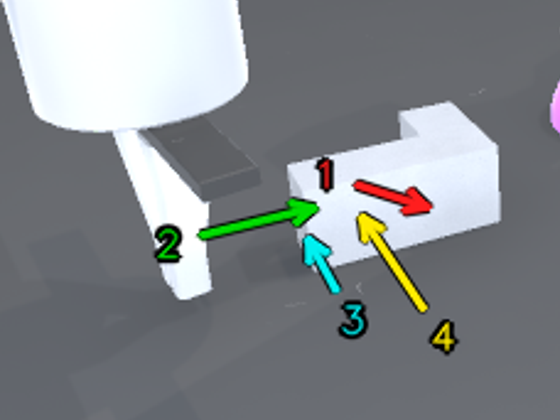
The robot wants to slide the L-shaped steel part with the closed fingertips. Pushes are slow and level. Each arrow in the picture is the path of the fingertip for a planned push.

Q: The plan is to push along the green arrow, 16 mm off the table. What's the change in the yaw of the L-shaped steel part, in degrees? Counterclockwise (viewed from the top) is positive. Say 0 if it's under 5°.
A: 0

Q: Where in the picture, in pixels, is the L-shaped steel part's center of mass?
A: (408, 183)

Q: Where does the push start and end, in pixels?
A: From (202, 235) to (313, 208)
